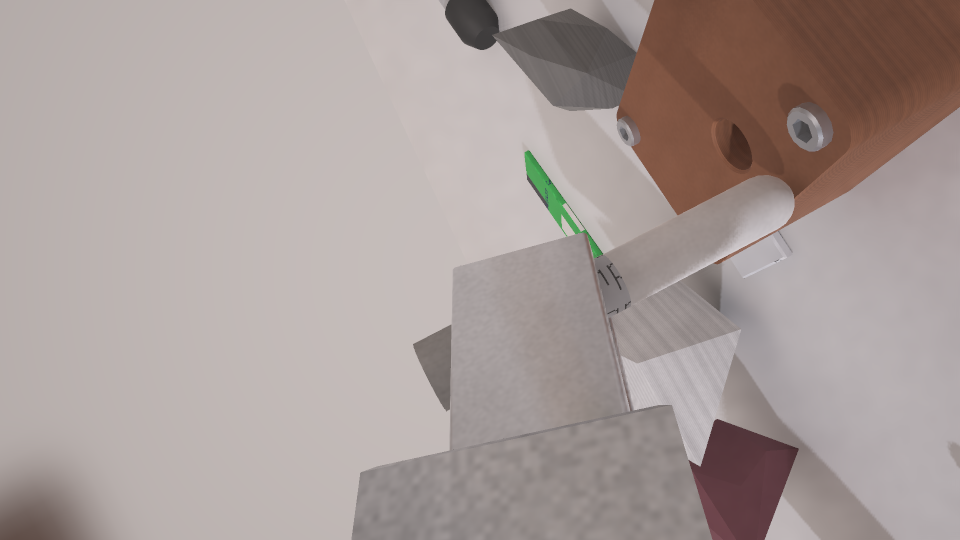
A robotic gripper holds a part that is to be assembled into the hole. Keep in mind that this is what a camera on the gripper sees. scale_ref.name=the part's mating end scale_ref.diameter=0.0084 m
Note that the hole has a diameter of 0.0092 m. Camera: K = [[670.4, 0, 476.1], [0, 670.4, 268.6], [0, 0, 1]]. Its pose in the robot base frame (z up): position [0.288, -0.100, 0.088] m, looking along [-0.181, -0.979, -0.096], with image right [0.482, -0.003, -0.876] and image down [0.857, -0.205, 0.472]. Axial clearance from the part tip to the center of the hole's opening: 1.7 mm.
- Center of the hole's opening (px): (731, 146)
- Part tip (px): (787, 191)
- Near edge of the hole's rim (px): (743, 137)
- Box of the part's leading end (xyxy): [778, 179, 796, 203]
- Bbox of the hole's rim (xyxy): [713, 120, 750, 171]
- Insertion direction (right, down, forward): [0.88, -0.47, 0.10]
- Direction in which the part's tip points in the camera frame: [0.89, -0.45, 0.07]
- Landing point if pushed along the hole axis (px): (796, 186)

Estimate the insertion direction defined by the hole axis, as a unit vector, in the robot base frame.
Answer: [0.00, 0.00, -1.00]

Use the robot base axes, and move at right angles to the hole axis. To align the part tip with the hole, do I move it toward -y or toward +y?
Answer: -y

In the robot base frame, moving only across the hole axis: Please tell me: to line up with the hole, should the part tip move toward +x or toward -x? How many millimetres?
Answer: -x, 11 mm

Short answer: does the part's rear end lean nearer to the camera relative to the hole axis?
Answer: No

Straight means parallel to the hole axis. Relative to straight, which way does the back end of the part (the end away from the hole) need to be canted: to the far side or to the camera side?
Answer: Camera side

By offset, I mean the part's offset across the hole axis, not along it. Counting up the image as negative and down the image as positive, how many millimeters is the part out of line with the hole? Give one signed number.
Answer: +10 mm

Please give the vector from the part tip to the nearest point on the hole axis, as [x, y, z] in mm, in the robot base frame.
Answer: [-11.4, -9.2, 0.0]

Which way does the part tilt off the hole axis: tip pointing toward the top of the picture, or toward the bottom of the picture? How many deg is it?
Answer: Down, 1°

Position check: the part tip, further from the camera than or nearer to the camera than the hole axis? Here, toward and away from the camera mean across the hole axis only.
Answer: Nearer

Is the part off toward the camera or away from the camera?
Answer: toward the camera
